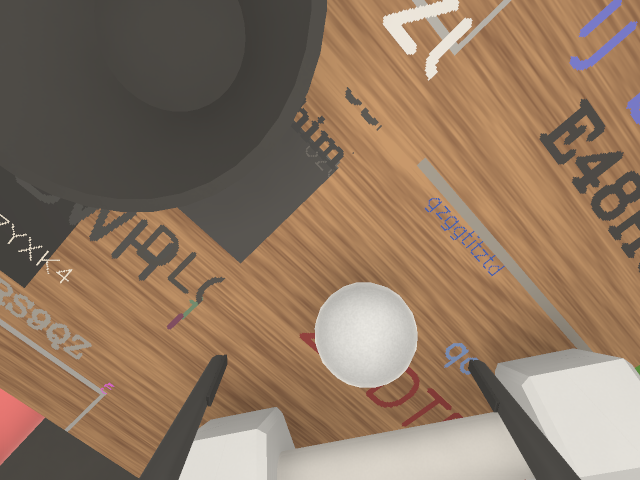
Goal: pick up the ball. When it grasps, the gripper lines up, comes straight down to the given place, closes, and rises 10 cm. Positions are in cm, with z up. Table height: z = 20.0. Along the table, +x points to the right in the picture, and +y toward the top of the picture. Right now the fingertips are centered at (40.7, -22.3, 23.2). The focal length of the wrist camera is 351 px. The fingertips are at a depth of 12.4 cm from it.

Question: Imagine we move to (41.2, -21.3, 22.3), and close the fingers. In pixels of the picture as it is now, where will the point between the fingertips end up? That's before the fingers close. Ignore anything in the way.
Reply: (360, 324)

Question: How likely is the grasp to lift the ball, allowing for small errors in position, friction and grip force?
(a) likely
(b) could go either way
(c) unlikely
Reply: b

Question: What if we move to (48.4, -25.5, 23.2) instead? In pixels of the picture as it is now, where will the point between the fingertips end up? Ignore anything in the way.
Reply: (546, 432)

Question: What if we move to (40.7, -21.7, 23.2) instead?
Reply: (348, 346)
